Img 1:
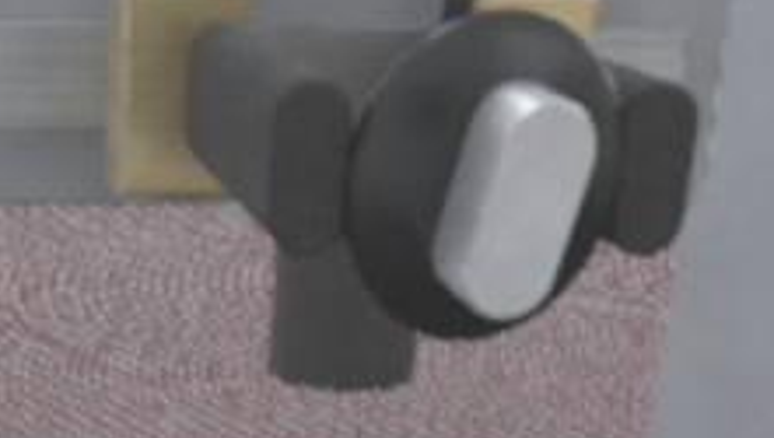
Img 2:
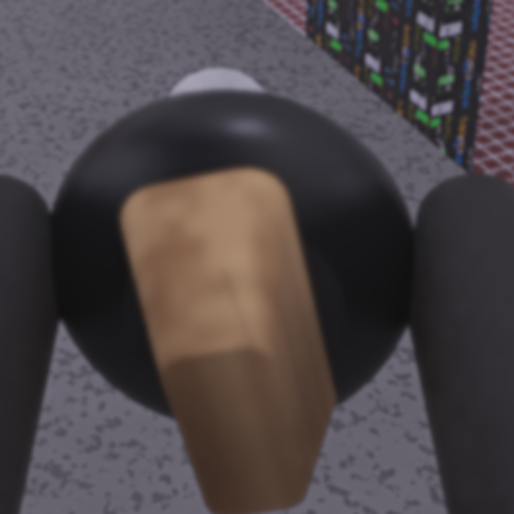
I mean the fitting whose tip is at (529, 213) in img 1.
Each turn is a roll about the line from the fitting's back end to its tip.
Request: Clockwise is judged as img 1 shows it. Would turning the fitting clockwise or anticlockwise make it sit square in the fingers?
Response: anticlockwise
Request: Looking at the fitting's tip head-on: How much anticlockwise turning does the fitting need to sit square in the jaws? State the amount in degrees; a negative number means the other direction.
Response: 12
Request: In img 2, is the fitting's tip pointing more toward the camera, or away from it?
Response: away
